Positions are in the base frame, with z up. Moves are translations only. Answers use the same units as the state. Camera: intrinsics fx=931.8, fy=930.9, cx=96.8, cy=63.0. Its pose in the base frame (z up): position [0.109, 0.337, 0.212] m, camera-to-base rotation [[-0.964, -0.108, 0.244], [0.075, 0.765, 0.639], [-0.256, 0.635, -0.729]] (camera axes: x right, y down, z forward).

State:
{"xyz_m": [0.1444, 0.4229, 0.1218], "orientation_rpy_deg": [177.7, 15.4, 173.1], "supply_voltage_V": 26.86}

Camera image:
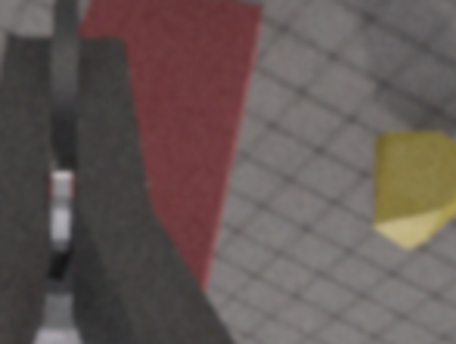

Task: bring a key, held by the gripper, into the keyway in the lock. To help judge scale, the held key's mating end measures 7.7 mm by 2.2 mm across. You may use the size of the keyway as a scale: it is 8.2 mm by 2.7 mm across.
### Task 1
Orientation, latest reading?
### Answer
[177.7, 15.4, 173.1]
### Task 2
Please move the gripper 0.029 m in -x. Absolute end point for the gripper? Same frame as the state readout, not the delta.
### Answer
[0.1154, 0.4229, 0.1218]
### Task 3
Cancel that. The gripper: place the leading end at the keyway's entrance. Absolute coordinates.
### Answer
[0.1445, 0.4267, 0.1218]
